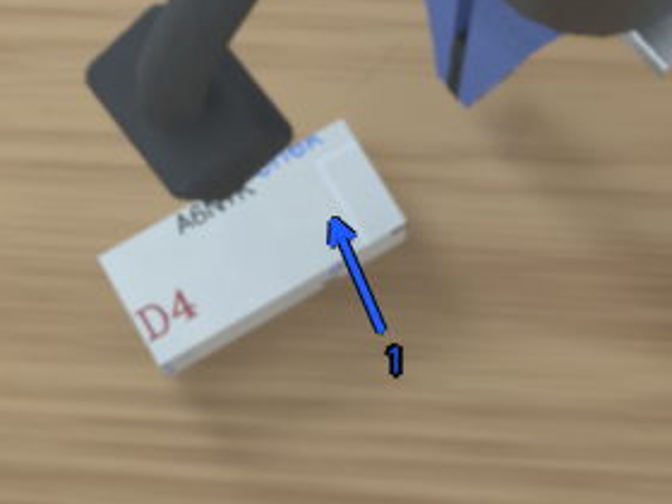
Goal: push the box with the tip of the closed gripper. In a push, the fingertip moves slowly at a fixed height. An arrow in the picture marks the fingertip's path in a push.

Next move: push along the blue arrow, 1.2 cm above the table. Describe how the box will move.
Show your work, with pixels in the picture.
The push goes from [380, 329] to [334, 221].
In the picture, it goes mostly up.
The center of mass is at [255, 248].
The push's line passes right of the center of mass.
Pushing up, right of the center of mass, turns it counterclockwise.
Answer: It slides, and turns counterclockwise by about 25° (seen from above).
